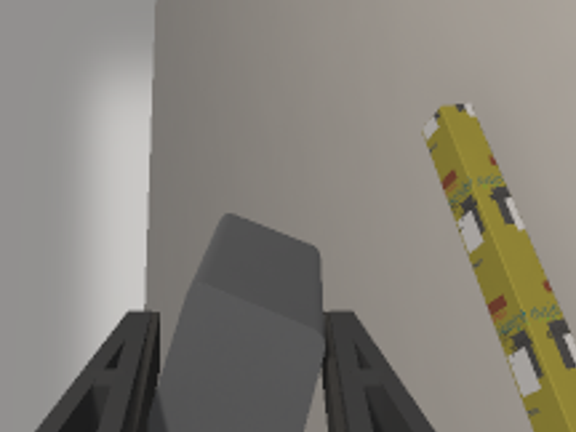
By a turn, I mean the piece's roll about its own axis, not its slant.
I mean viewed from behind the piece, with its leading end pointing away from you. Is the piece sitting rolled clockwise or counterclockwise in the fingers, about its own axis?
clockwise
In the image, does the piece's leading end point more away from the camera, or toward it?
away
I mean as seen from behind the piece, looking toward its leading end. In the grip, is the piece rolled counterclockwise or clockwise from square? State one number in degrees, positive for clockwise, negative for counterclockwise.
18
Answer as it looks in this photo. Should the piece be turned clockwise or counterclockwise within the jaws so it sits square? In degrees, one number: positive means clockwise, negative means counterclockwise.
-18
